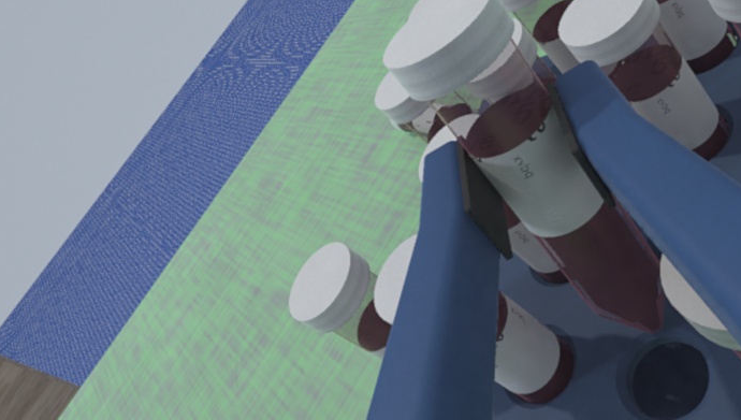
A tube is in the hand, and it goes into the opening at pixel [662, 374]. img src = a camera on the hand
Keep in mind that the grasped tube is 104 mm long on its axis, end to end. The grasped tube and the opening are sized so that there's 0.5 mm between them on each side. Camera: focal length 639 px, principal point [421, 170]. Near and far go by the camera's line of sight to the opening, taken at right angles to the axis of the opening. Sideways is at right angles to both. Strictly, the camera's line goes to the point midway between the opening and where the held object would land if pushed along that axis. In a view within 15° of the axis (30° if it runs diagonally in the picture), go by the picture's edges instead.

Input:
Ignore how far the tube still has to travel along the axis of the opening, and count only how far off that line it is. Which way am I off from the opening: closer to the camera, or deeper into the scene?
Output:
Deeper into the scene.

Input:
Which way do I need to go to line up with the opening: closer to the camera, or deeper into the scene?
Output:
Closer to the camera.

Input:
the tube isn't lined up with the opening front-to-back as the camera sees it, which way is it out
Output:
back, away from the camera

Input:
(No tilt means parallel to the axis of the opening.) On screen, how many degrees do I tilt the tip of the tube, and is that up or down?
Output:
7.6°, up

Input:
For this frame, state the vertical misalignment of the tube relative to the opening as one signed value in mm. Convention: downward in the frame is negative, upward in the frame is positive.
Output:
+8.0 mm

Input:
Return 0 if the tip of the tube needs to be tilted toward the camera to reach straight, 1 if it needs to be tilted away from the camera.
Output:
1

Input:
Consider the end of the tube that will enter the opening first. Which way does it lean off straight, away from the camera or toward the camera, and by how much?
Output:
Toward the camera, 4.4°
